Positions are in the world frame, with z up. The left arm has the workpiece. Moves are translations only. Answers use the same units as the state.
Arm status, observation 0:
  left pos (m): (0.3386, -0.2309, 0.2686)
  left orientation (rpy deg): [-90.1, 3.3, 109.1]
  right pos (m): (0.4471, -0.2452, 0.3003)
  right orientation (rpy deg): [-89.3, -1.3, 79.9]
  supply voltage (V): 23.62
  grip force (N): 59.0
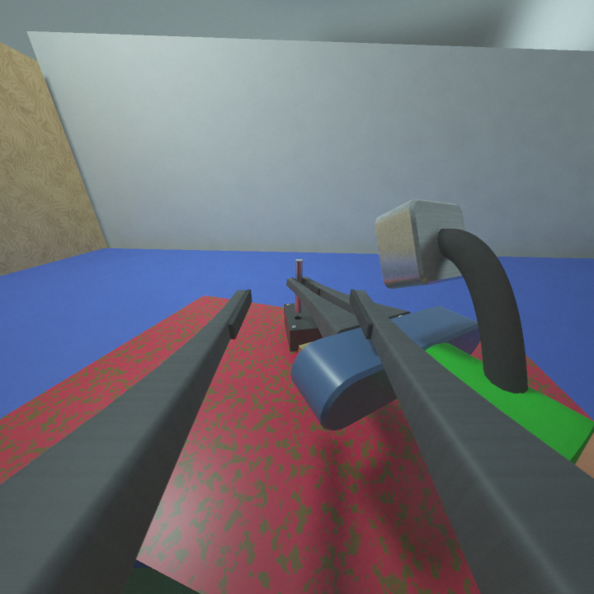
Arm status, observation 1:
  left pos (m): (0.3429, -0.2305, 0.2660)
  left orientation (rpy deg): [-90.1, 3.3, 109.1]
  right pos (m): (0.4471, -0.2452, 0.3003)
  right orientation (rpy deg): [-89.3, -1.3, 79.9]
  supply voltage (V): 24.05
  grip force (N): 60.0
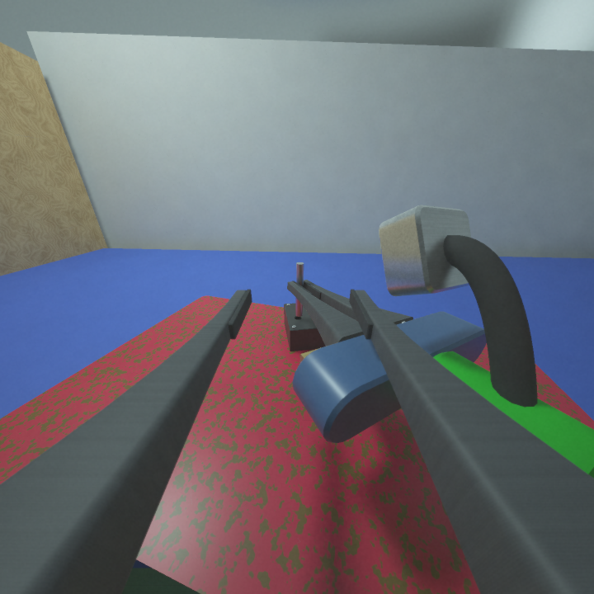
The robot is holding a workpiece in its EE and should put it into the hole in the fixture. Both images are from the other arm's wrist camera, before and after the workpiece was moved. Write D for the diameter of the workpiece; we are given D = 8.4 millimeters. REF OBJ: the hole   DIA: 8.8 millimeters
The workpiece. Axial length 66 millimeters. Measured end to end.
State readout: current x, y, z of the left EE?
(0.3429, -0.2305, 0.2660)
